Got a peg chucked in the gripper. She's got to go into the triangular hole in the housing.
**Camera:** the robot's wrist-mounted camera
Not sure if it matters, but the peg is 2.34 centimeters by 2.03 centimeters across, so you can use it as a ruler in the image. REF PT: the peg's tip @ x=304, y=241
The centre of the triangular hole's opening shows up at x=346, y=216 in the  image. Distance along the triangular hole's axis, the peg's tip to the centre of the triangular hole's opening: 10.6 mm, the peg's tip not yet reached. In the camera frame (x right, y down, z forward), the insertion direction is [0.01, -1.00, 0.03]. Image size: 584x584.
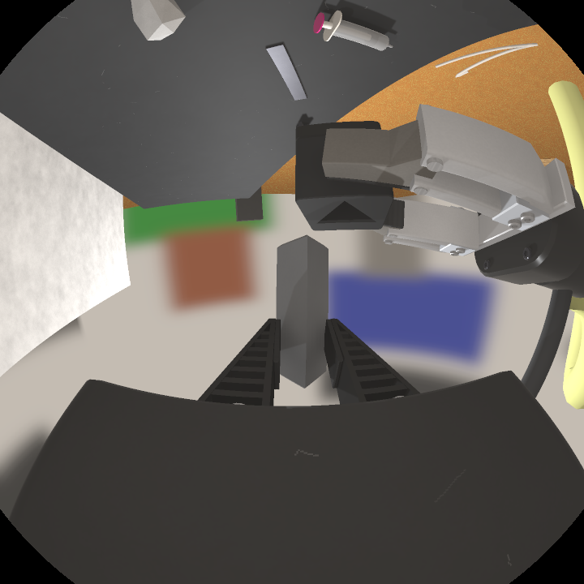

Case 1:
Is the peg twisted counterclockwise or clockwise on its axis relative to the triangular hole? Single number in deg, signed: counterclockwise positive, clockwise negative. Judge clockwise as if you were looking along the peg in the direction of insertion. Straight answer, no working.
-17

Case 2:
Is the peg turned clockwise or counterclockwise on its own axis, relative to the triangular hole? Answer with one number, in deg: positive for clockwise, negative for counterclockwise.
+17

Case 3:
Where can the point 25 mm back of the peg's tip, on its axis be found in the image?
x=303, y=301

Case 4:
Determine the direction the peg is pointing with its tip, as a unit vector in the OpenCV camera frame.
[0.01, -1.00, 0.03]

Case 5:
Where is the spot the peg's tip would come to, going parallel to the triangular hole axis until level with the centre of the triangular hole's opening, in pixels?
x=304, y=218

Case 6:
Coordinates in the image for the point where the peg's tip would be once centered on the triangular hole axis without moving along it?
x=347, y=240
